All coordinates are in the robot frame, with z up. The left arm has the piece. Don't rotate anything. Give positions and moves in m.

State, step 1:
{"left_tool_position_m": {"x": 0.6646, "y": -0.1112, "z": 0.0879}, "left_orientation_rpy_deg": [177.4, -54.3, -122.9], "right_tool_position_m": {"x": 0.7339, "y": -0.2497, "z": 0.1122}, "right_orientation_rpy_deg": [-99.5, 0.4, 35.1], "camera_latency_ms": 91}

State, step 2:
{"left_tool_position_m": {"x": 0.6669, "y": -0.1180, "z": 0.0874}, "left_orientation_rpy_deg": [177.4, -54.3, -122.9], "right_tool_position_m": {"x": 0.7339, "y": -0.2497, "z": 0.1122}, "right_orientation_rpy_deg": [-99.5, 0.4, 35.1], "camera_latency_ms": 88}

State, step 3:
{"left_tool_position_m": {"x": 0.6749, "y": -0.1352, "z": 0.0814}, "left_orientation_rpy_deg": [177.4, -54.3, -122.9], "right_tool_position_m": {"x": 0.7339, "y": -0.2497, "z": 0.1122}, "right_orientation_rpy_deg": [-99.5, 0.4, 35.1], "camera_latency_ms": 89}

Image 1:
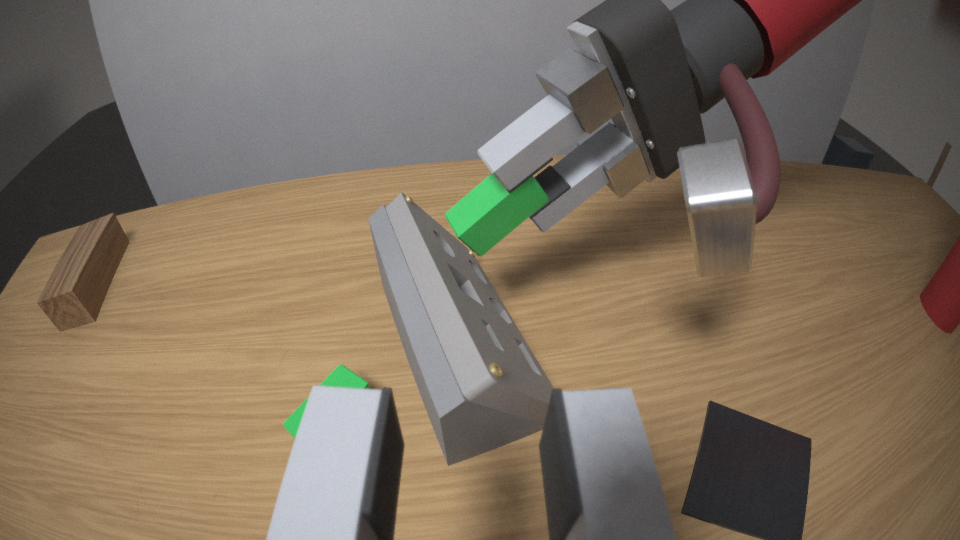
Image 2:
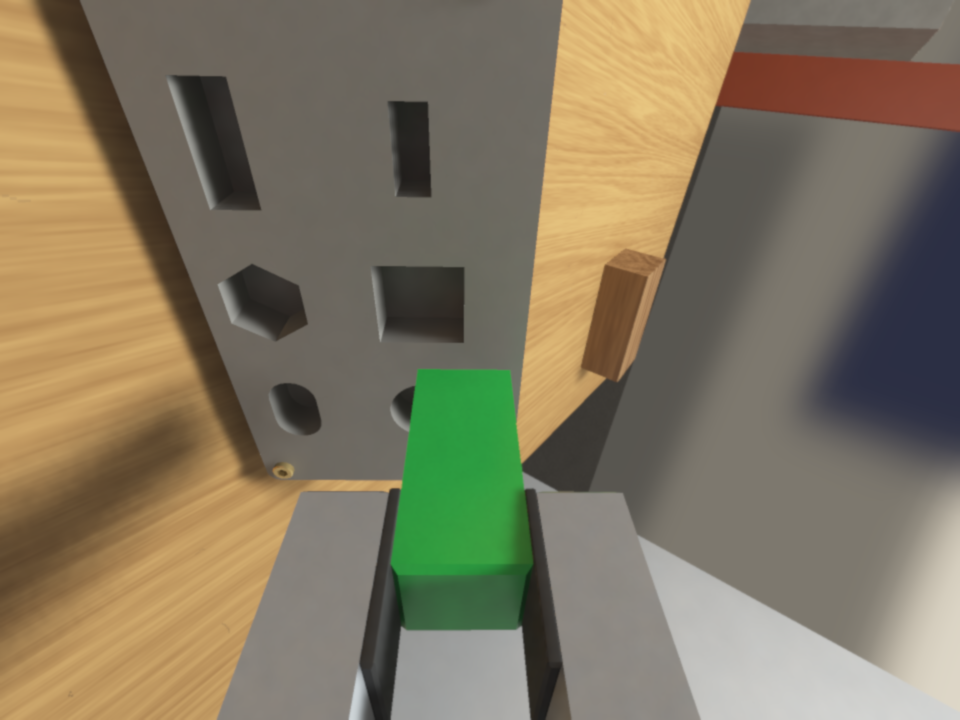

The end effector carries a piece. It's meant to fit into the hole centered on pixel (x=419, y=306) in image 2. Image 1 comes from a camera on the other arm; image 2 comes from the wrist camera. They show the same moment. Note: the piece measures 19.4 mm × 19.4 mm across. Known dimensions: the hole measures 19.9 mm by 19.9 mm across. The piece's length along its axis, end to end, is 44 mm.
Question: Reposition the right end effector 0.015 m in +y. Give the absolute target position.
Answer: {"x": 0.7339, "y": -0.2347, "z": 0.1122}
